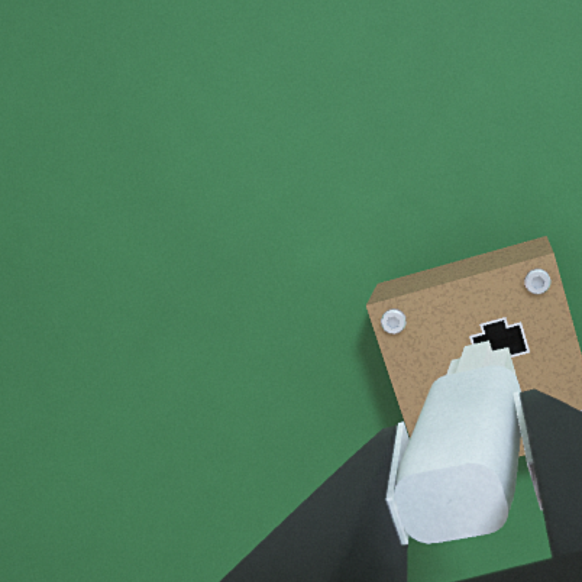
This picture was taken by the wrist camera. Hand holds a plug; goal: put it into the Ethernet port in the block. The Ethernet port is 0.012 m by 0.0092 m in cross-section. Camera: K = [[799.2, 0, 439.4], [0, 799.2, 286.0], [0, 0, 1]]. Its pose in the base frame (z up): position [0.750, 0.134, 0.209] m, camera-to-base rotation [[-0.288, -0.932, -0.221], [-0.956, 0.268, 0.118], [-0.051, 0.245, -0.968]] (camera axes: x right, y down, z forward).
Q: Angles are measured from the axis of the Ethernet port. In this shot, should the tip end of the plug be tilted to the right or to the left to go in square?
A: It should be tilted to the left.
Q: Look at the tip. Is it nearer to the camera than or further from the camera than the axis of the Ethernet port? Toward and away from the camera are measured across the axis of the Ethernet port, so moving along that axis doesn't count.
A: Nearer
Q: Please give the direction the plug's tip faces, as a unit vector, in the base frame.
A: [0.00, -0.10, -1.00]
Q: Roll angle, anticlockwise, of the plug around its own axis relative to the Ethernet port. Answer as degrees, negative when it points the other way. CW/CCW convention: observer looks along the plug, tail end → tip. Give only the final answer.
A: -1
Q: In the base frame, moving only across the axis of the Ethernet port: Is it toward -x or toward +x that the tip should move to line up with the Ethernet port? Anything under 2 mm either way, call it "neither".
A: -x
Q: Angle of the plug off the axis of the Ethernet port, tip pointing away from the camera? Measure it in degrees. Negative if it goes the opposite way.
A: -1
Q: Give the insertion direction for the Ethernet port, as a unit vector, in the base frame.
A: [0.00, 0.00, -1.00]
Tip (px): (484, 368)
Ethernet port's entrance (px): (499, 344)
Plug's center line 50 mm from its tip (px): (451, 501)
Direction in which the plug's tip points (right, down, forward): [0.14, -0.27, 0.95]
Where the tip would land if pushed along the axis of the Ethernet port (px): (483, 316)
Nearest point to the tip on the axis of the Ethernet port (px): (503, 402)
